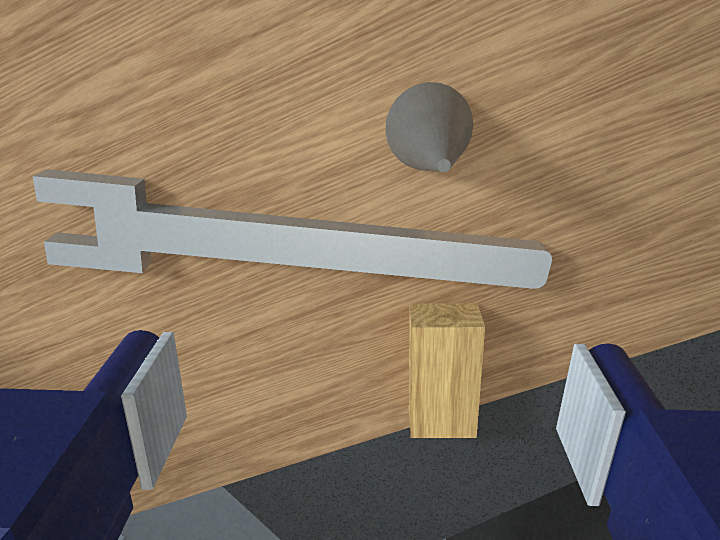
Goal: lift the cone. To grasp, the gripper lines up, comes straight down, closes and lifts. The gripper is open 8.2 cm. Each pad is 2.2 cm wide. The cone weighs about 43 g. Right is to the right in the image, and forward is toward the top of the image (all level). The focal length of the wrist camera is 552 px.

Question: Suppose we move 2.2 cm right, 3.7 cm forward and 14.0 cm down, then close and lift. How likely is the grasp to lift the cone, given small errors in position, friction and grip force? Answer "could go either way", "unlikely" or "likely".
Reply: unlikely

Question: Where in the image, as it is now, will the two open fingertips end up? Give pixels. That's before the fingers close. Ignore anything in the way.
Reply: (331, 99) and (530, 103)

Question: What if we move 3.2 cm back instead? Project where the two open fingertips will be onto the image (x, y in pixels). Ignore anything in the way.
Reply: (199, 482) and (542, 494)

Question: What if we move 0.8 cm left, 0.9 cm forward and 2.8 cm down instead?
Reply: (180, 277) and (503, 286)

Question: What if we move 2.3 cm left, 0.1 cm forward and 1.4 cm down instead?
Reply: (106, 332) and (450, 342)

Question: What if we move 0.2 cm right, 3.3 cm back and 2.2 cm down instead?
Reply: (232, 424) and (530, 433)

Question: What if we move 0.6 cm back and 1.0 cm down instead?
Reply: (199, 370) and (546, 381)

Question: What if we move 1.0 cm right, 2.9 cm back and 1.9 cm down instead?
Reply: (257, 422) and (564, 432)

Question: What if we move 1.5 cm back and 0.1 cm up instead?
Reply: (189, 431) and (554, 444)

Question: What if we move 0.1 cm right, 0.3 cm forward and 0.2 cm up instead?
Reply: (179, 370) and (572, 382)
